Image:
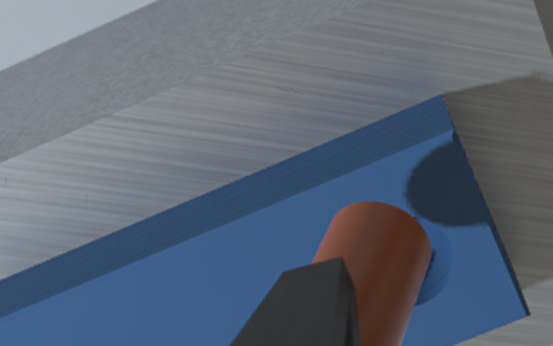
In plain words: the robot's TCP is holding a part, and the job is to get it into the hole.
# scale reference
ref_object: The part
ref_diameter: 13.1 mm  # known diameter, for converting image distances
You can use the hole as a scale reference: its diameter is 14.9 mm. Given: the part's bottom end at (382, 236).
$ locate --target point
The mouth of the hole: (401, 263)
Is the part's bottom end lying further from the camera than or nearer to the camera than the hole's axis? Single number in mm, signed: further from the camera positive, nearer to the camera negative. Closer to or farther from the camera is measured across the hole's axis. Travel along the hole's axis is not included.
-10.4
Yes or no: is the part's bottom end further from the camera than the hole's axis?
No
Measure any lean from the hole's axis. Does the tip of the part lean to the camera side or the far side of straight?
It leans to the camera side, by 6°.
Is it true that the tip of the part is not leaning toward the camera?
No
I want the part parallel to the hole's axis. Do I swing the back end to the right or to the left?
Right
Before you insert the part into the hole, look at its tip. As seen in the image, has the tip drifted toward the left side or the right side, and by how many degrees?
The right side, 21 degrees
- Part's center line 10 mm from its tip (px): (361, 288)
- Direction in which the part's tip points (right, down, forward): [0.25, -0.63, 0.74]
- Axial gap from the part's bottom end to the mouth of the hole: 9.9 mm
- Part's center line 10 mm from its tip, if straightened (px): (390, 278)
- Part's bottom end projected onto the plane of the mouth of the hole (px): (376, 199)
